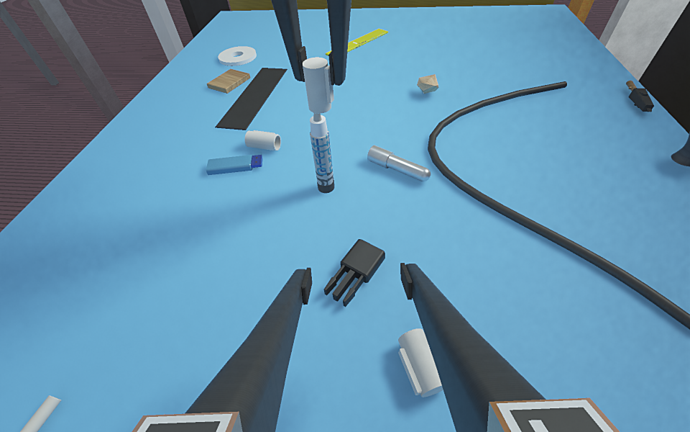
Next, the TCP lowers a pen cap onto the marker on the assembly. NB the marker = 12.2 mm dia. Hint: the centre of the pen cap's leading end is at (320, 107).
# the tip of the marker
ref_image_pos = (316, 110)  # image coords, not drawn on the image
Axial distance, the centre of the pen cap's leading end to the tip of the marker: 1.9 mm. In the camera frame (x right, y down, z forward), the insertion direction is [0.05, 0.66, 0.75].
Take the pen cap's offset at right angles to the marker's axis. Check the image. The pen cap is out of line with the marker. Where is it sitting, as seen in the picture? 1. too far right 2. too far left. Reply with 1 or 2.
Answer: 1
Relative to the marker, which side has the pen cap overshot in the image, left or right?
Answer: Right
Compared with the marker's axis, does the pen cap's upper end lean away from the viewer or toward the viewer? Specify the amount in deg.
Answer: 0 degrees
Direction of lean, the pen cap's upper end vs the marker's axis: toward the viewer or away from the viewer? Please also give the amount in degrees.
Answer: 0 degrees
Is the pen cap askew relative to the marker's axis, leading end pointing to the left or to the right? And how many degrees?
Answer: 0 degrees
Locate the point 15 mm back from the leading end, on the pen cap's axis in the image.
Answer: (317, 86)
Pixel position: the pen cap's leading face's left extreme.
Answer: (308, 108)
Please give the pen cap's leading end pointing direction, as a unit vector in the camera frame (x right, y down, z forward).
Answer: [0.05, 0.66, 0.75]
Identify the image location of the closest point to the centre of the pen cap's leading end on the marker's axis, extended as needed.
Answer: (316, 107)
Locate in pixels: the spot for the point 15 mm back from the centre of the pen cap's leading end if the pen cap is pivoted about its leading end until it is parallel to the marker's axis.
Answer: (317, 86)
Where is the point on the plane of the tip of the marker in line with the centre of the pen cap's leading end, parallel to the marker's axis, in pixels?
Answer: (320, 110)
